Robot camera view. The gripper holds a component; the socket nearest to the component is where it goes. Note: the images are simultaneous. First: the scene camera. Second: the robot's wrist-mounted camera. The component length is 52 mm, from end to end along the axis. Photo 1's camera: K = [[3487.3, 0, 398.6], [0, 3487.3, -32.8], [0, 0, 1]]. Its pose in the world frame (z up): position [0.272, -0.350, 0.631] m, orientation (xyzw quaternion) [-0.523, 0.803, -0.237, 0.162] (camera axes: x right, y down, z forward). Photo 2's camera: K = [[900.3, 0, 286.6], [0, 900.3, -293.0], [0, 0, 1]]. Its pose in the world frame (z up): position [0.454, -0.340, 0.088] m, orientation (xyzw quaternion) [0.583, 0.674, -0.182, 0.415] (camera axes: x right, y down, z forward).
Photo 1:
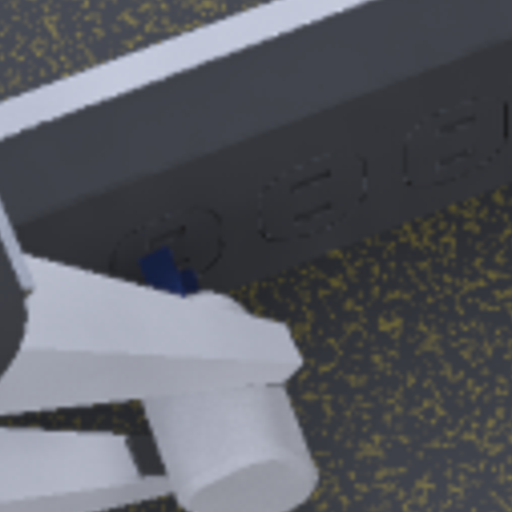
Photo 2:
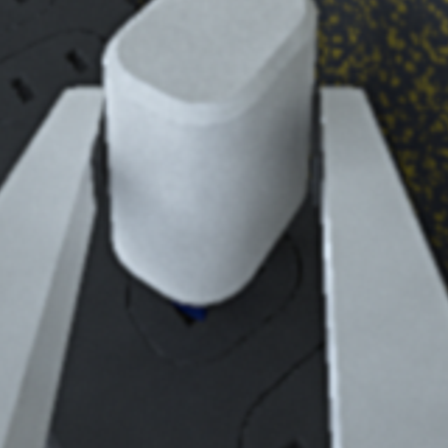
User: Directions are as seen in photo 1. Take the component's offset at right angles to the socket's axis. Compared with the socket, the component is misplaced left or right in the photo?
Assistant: Left
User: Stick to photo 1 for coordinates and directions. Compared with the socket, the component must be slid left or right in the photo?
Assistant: Right
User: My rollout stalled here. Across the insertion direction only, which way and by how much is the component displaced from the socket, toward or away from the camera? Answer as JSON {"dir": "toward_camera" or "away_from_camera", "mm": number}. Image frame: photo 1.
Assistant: {"dir": "toward_camera", "mm": 1.3}
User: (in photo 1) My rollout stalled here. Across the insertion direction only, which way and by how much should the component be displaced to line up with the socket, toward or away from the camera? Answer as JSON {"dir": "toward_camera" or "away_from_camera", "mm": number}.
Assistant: {"dir": "away_from_camera", "mm": 1.3}
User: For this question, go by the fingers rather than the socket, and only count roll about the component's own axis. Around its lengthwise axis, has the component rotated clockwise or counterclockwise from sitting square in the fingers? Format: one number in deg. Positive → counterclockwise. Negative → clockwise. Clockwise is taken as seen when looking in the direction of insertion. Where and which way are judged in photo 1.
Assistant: -31
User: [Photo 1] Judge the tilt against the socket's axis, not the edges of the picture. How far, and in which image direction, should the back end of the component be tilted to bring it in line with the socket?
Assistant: 4° to the right
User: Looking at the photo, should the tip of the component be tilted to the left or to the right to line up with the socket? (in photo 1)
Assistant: To the left.
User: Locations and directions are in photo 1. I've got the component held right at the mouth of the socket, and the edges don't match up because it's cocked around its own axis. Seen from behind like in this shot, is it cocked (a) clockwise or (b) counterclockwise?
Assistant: b
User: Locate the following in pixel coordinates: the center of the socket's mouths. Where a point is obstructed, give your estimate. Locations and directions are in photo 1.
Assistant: (167, 253)
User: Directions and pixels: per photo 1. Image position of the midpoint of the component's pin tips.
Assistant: (165, 263)
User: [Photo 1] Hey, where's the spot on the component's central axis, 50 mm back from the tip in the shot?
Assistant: (247, 486)
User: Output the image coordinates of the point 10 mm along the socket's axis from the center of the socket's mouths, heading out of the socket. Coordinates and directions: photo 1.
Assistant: (186, 294)
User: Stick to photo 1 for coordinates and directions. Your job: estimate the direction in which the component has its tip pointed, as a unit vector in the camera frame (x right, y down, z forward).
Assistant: [-0.34, -0.80, 0.50]
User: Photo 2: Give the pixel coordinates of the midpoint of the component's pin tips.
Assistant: (213, 277)
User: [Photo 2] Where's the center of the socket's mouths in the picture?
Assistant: (215, 278)
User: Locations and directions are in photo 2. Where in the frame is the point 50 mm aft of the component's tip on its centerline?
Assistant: (214, 35)
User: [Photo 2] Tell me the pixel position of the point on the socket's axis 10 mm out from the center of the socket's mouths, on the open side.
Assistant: (211, 234)
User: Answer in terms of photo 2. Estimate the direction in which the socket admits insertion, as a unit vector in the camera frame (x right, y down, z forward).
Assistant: [0.03, 0.94, 0.35]
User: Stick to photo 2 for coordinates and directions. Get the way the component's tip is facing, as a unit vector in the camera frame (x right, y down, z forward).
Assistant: [-0.03, 0.93, 0.38]
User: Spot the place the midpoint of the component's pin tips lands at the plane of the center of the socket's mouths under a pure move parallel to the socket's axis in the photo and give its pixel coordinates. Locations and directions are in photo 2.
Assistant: (214, 288)
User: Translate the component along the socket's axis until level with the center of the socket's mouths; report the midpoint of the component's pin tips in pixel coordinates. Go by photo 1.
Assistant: (160, 253)
